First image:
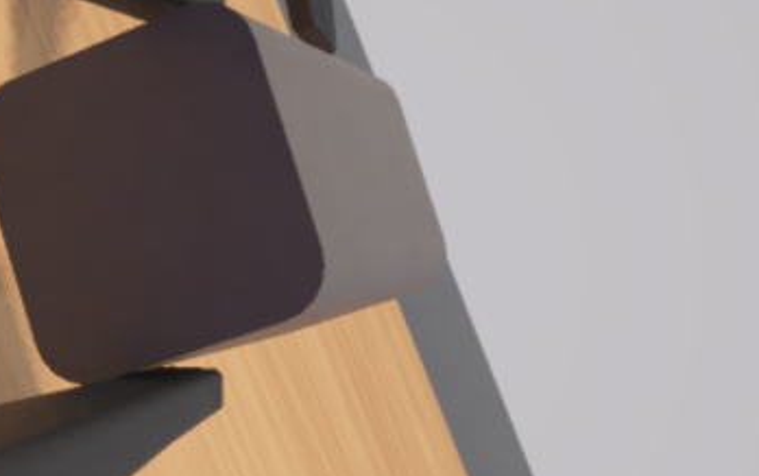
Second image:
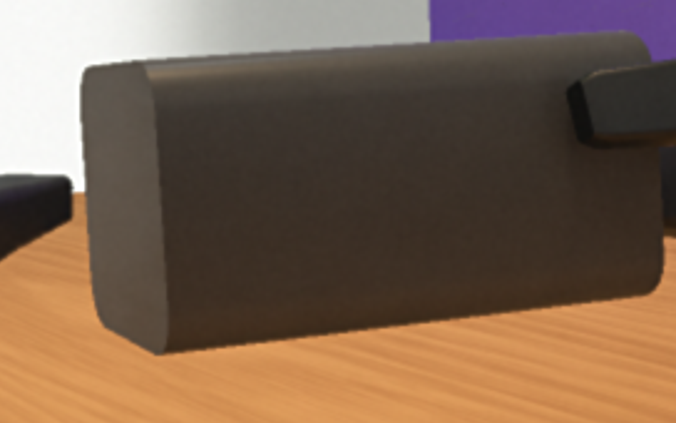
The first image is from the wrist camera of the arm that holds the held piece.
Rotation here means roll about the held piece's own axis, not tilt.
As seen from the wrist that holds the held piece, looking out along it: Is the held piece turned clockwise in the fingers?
no
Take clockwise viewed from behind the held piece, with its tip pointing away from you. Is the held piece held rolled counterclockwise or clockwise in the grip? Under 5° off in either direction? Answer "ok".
counterclockwise
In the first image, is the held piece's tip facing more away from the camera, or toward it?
away
